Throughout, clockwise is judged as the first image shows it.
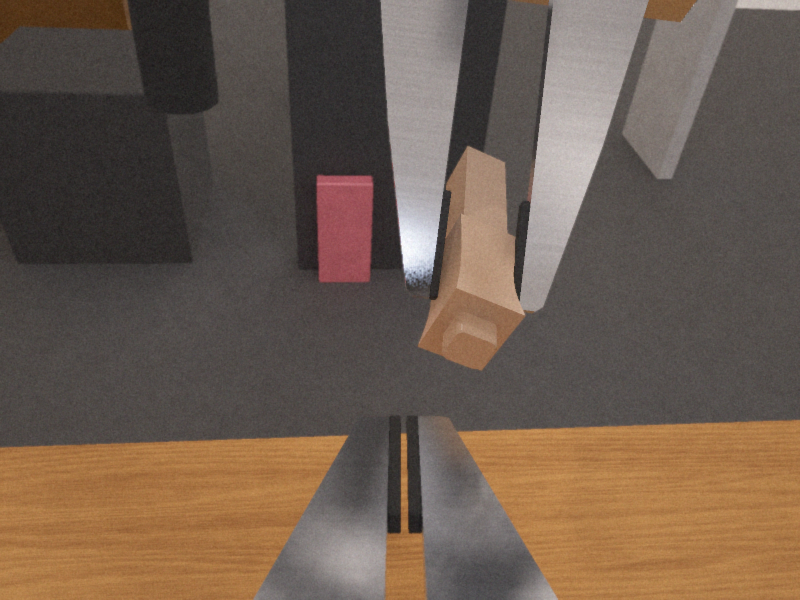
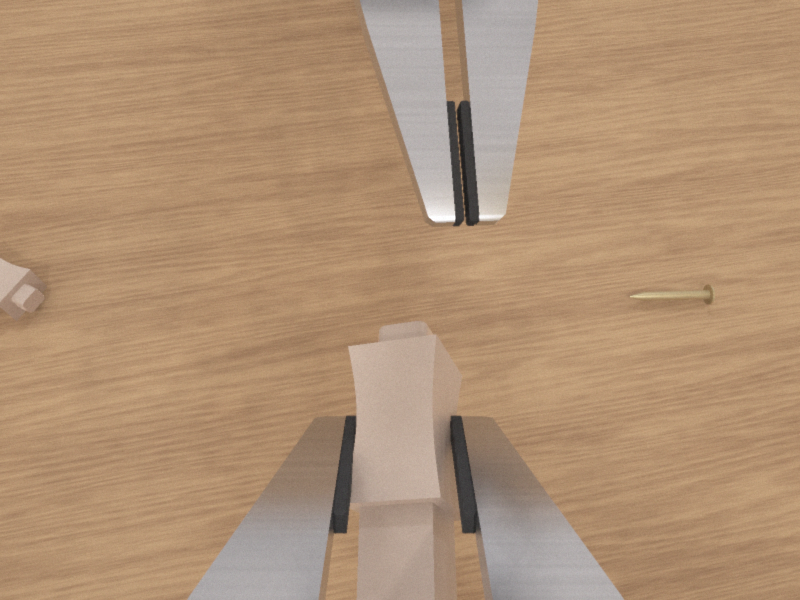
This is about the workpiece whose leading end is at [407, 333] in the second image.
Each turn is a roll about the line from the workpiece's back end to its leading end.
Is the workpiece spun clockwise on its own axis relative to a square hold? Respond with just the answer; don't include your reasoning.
yes
